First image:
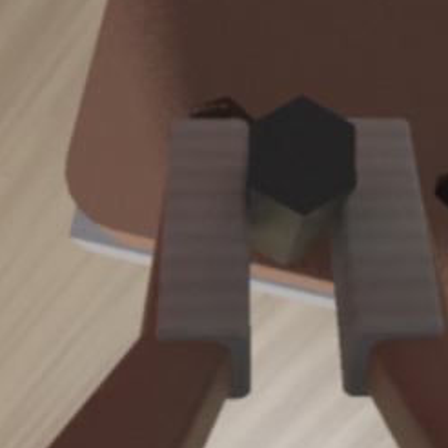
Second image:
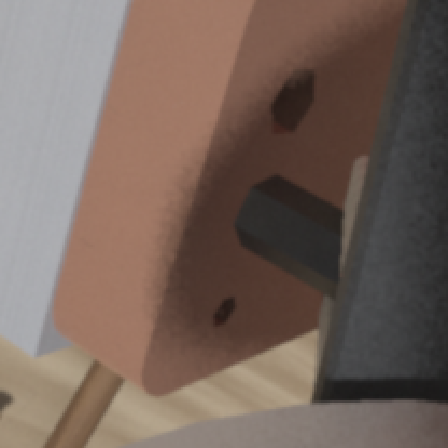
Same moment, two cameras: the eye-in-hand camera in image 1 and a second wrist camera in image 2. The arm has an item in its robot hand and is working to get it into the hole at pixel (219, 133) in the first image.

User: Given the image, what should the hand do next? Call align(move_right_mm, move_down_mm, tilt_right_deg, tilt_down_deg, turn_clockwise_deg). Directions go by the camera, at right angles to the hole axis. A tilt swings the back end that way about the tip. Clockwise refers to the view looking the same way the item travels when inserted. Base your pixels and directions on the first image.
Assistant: align(-9.0, -14.6, 0, 0, 14)
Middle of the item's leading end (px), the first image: [283, 226]
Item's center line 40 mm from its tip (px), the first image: [300, 163]
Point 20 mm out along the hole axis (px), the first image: [214, 92]
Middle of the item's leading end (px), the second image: [258, 209]
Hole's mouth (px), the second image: [293, 101]
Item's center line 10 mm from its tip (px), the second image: [318, 243]
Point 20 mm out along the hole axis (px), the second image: [410, 161]
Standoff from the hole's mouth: 7 mm
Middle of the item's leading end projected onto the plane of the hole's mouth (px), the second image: [218, 187]
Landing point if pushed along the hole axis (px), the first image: [281, 233]
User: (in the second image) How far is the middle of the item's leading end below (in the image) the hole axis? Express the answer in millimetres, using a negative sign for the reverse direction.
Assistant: 15
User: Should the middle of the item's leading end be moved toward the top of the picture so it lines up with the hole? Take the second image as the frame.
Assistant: Yes
